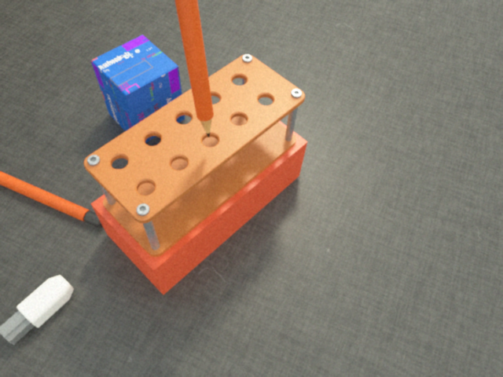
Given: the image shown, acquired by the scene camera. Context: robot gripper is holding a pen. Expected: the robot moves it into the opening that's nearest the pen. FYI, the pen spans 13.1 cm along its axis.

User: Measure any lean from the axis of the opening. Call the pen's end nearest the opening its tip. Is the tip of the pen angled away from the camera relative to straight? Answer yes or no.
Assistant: no
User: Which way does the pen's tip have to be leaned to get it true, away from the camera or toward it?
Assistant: Away
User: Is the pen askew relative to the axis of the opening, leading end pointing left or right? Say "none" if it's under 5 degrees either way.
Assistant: none
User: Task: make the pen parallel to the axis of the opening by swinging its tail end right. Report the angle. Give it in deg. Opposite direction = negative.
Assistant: 4
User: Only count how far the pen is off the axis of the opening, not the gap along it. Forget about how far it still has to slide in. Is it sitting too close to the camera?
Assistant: Yes
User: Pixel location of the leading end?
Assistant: (208, 136)
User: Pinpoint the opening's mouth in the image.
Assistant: (210, 139)
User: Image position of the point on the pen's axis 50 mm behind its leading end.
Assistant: (195, 58)
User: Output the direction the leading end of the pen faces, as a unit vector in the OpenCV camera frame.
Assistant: [0.03, 0.59, 0.81]
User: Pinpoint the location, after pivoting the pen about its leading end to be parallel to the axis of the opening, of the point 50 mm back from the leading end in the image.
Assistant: (203, 63)
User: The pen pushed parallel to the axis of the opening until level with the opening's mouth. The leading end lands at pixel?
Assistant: (209, 147)
